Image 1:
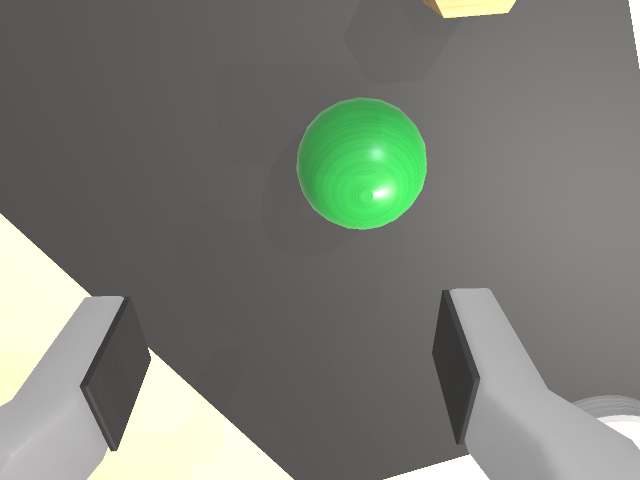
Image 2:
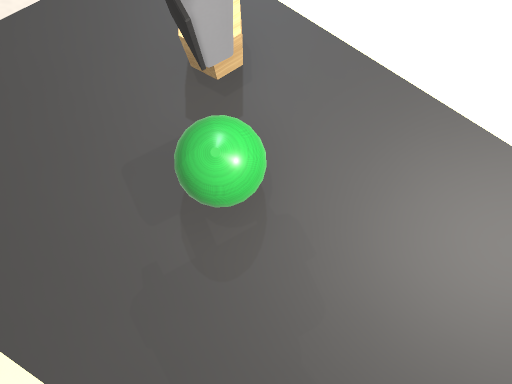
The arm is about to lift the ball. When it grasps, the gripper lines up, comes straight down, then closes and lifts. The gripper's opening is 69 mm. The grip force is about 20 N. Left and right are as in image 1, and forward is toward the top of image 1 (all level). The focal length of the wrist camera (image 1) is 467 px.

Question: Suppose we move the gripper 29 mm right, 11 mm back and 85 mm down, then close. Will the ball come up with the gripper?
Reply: No.

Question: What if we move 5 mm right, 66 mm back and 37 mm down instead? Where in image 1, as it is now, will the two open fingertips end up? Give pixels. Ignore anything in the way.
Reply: (221, 383) and (403, 379)

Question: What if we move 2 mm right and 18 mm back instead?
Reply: (166, 379) and (435, 373)
